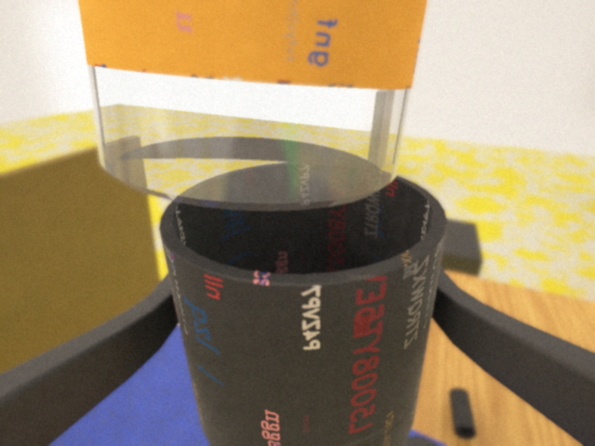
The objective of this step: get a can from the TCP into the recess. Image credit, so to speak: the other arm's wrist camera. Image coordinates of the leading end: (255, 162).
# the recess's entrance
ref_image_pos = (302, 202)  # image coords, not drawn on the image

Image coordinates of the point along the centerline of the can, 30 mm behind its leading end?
(259, 15)
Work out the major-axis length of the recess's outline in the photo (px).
260 px
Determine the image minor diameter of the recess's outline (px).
109 px
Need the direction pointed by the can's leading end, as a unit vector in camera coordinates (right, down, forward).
[-0.07, 0.92, 0.38]
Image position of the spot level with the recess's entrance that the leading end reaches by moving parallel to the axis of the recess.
(259, 215)
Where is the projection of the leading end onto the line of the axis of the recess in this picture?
(301, 152)
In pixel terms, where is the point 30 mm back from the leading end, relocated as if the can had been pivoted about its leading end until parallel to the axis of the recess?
(244, 14)
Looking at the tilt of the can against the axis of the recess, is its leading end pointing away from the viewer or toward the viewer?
Toward
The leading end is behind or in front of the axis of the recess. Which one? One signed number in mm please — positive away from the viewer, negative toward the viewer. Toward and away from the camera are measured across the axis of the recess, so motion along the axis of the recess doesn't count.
-6.6
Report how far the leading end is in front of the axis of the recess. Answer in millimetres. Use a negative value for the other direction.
+6.6
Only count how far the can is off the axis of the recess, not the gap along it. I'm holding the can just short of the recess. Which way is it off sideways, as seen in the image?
Left.
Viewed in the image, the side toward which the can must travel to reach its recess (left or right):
Right
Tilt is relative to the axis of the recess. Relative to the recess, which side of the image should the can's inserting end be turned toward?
Right
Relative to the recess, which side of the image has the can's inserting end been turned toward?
Left
